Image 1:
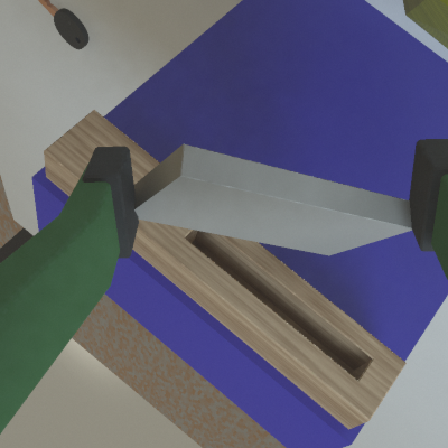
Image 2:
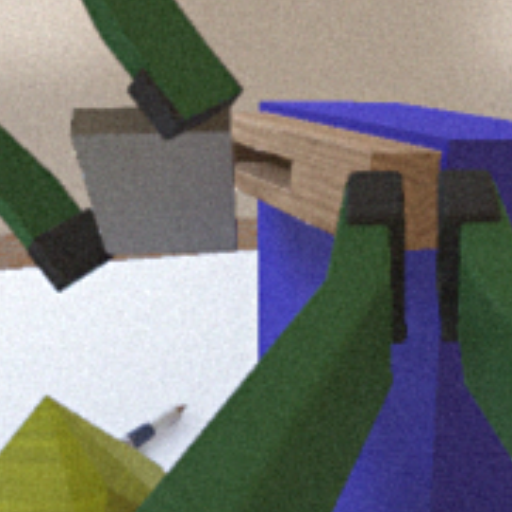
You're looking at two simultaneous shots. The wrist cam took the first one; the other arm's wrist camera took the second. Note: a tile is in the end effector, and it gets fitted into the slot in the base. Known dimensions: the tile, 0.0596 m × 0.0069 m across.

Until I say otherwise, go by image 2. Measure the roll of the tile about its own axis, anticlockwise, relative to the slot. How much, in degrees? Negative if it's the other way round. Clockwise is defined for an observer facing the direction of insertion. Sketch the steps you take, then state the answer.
Across its leading end, its midline runs from (234, 198) to (234, 173)
Matched to the slot, that would run from (234, 199) to (234, 171)
So it's rolled about 38° anticlockwise
So: 38

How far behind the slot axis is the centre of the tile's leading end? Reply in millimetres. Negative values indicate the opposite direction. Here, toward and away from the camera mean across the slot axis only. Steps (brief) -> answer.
Image 2: leading end at (234, 185), slot at (252, 162)
Image 1: leading end at (235, 225), slot at (278, 297)
Let g be the gap along the axis, d the offset away from image 2's camera, and s the offset downward in image 2
s ≈ 5.8 mm
In image 2 it looks 4.5 mm out along the axis: 0.95 g + 0.31 d = 4.5
In image 1 it looks -20.7 mm across the axis (right is positive): 0.99 d - 0.13 s = -20.7
Solving: g = 11.3 mm, d = -20.1 mm
So: -20.1

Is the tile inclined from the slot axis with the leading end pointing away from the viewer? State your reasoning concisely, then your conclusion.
If it were straight, the tile would be seen about 73° from end-on
It's seen about 91° from end-on
Its back end leans 91 - 73 = 18° away from the viewer, so its leading end points toward the viewer
So: No
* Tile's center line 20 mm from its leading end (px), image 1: (273, 207)
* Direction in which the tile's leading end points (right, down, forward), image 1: [-0.47, 0.22, 0.86]
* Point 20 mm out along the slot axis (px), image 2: (179, 164)
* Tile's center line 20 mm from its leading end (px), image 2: (152, 187)
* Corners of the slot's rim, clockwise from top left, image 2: (220, 137), (291, 160), (291, 192), (220, 163)
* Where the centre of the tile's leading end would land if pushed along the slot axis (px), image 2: (278, 184)
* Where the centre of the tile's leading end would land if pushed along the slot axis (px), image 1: (226, 242)

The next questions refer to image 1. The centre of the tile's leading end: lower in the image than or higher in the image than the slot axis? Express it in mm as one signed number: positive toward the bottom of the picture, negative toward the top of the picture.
-15.1
